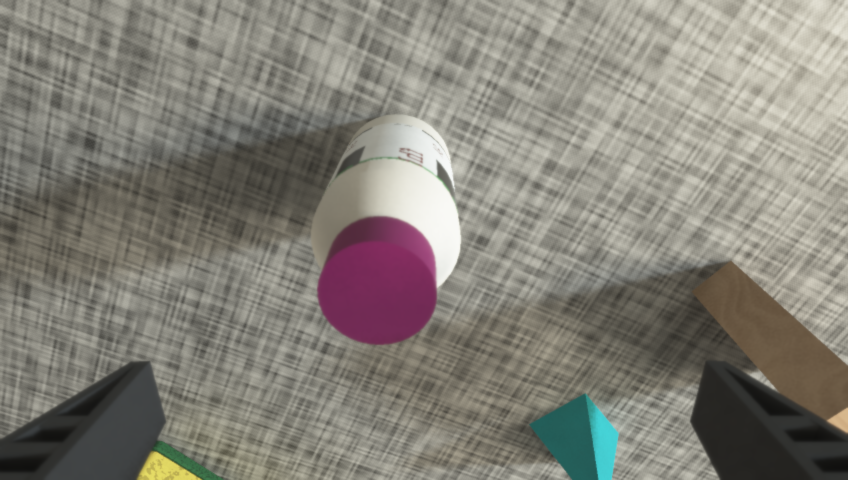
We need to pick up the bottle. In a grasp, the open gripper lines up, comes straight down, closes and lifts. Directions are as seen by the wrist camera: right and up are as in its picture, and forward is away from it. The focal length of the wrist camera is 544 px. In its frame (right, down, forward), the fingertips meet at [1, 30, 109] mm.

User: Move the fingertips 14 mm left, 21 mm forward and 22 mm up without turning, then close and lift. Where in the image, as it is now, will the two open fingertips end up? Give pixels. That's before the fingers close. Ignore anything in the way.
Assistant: [142, 277] and [593, 276]

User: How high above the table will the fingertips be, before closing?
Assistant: 95 mm

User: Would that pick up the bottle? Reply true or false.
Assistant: true
